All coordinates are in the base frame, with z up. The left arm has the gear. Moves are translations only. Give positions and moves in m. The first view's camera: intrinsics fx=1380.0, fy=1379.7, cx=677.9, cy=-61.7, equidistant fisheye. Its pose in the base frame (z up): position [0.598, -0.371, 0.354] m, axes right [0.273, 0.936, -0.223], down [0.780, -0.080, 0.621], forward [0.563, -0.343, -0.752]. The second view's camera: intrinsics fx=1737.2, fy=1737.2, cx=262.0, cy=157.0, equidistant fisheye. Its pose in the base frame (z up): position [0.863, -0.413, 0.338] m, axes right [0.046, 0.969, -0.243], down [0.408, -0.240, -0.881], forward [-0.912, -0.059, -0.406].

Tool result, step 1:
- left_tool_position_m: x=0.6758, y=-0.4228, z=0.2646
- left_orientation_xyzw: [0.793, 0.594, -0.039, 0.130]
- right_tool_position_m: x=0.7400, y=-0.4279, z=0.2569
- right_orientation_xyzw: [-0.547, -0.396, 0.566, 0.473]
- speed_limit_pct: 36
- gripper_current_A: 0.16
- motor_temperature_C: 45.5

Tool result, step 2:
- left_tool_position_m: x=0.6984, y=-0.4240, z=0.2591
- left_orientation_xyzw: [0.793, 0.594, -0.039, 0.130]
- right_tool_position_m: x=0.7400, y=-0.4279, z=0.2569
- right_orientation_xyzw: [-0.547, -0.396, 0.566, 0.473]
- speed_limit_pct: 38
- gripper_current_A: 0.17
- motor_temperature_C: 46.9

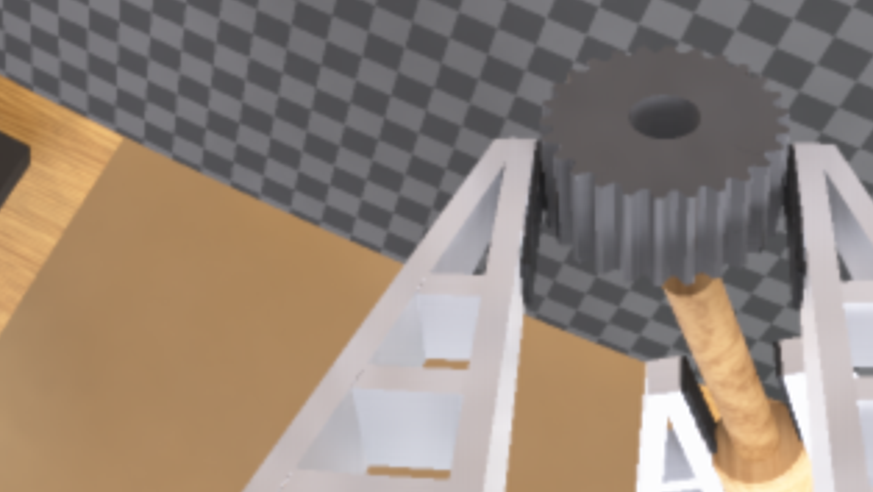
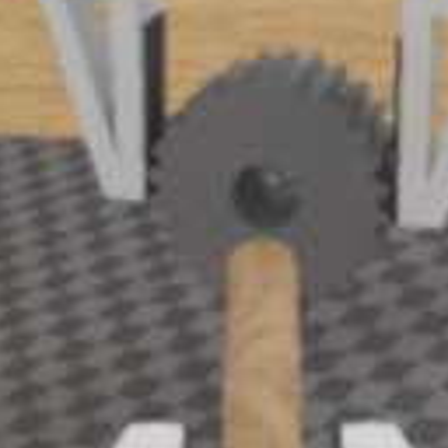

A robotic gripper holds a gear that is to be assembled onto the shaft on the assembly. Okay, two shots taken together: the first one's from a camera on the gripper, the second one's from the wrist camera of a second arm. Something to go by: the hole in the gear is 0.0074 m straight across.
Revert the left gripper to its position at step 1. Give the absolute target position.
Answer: x=0.6758, y=-0.4228, z=0.2646
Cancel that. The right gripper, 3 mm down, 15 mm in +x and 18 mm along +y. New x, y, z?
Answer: x=0.7550, y=-0.4099, z=0.2539
